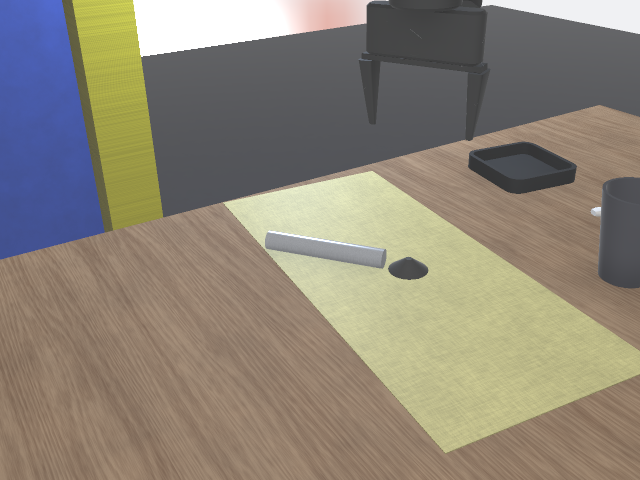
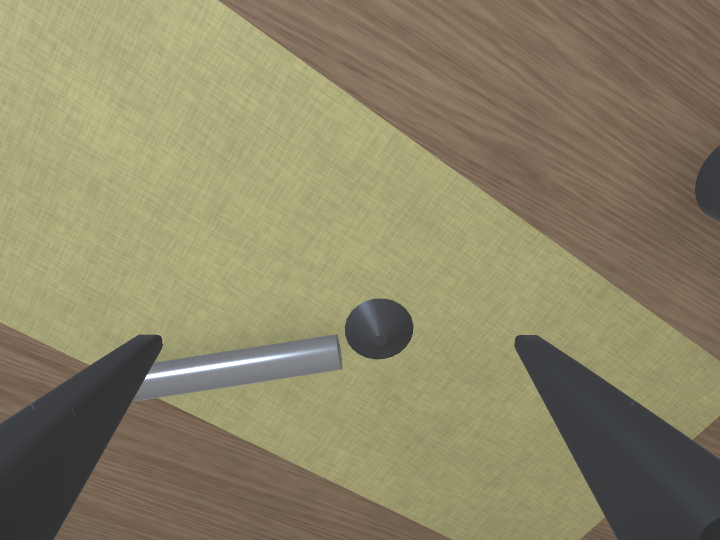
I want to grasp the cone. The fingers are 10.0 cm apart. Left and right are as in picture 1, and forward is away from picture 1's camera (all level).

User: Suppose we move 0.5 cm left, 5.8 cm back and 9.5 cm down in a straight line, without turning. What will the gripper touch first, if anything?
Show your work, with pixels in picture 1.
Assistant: Path of the gripper's tip: [419, 131] to [416, 240]
Height above the table: 12.4 cm to 2.9 cm
Nothing is in the way.
Answer: Nothing
